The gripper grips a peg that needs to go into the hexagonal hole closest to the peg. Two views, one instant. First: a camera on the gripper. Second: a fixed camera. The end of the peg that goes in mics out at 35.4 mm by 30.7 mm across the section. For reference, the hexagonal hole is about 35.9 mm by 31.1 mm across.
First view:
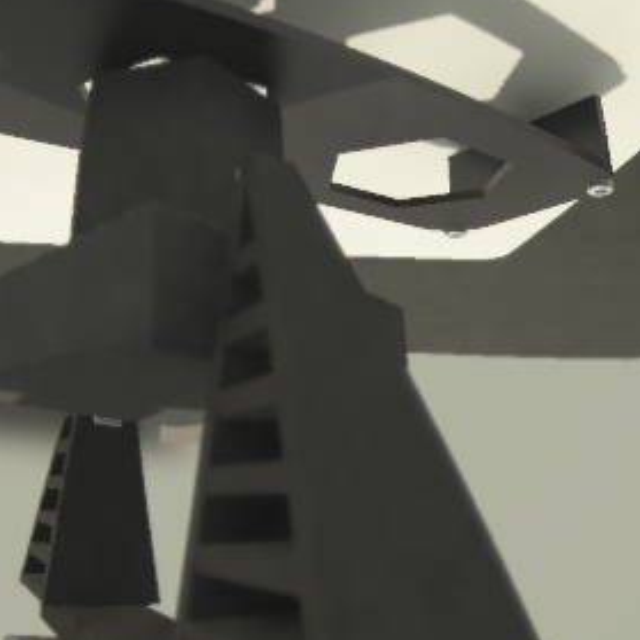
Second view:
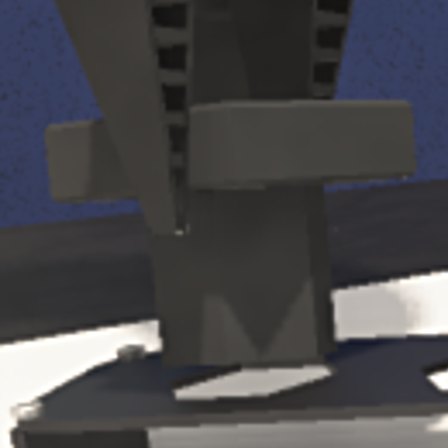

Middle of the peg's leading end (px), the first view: [176, 119]
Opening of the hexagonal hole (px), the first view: [176, 110]
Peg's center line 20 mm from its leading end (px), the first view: [172, 228]
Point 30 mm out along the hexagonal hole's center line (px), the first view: [160, 280]
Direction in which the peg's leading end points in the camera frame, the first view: [0.00, -0.91, 0.41]
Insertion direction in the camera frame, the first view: [0.07, -0.96, 0.27]
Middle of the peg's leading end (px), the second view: [251, 358]
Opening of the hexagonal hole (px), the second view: [252, 376]
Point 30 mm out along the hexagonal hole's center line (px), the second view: [228, 221]
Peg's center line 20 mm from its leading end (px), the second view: [241, 254]
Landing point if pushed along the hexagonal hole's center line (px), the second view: [253, 373]
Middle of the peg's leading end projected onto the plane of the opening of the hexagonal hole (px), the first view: [178, 104]
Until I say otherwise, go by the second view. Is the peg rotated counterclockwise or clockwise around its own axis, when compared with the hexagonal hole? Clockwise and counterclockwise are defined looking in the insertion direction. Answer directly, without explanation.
Clockwise
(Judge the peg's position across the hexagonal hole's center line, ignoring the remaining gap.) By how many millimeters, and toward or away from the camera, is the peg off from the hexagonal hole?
2.6 mm away from the camera.
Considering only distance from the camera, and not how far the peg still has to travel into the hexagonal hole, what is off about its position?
It is too far from the camera
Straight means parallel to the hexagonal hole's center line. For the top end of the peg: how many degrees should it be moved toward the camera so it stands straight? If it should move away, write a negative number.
+8.6°
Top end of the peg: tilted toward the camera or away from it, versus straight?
Away
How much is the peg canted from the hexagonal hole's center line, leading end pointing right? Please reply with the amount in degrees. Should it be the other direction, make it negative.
-3.6
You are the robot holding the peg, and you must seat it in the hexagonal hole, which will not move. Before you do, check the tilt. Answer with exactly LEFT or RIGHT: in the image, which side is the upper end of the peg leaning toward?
RIGHT
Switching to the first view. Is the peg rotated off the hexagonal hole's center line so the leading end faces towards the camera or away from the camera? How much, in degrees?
8.9 deg away
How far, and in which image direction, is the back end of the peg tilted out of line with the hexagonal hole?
2.9° to the right
